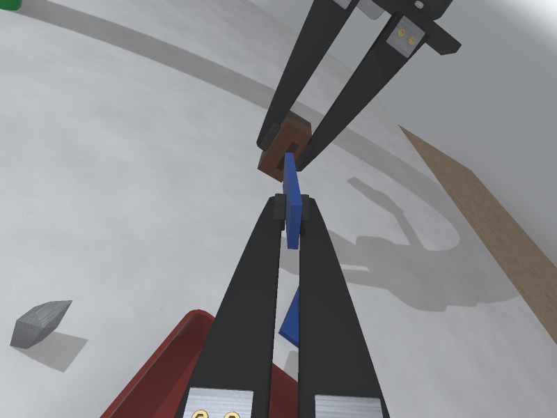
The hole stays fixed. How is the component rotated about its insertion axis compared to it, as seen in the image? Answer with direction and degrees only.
counterclockwise 27 degrees

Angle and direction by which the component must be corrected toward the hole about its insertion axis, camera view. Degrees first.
27° clockwise

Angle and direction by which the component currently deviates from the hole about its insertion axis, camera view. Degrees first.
27° counterclockwise

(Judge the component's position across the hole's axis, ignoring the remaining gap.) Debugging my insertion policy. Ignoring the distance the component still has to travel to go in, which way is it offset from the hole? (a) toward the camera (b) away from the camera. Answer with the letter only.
a

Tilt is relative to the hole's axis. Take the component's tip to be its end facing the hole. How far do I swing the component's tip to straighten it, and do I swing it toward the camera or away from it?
3°, toward the camera

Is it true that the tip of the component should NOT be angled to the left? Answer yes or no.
yes

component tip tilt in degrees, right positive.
-4

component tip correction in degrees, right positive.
4
